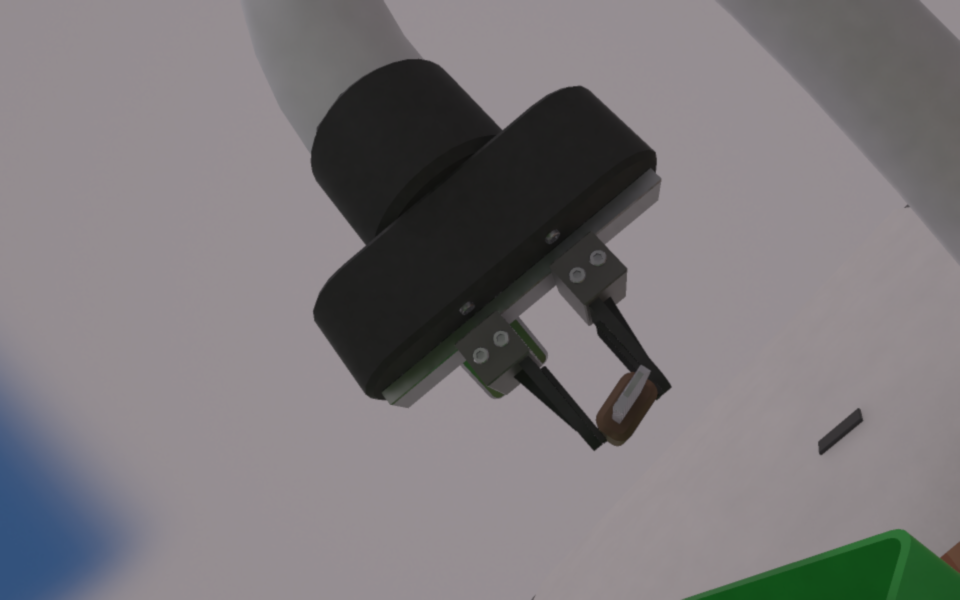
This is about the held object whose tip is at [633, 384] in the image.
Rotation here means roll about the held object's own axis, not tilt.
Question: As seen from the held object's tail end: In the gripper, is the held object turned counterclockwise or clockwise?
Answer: Clockwise
